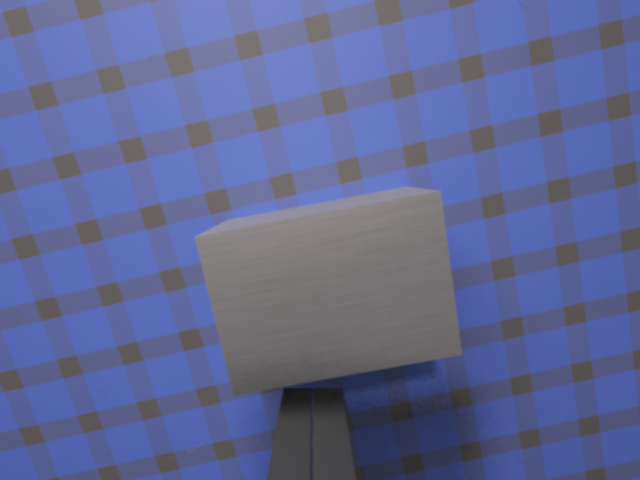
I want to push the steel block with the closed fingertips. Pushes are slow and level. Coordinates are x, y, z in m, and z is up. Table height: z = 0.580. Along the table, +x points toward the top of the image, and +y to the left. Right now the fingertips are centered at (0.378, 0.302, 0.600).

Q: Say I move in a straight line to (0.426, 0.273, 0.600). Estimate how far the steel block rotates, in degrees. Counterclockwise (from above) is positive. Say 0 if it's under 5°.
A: 28

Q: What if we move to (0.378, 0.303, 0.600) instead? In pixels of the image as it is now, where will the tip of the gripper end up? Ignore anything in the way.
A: (309, 411)

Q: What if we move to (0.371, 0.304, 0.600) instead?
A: (308, 432)
